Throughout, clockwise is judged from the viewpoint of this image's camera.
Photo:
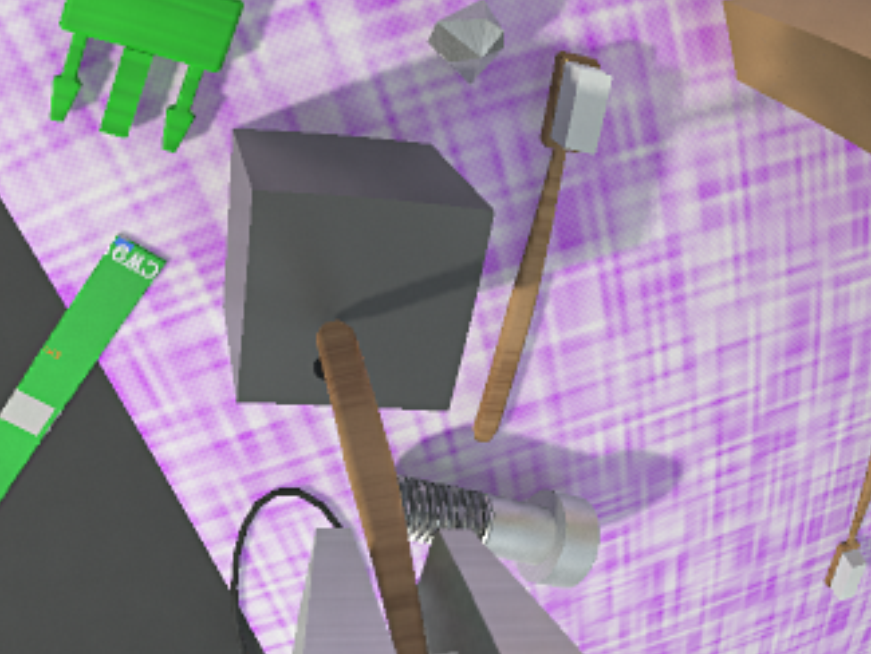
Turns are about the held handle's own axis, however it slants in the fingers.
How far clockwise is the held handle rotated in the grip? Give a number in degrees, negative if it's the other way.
-18.0
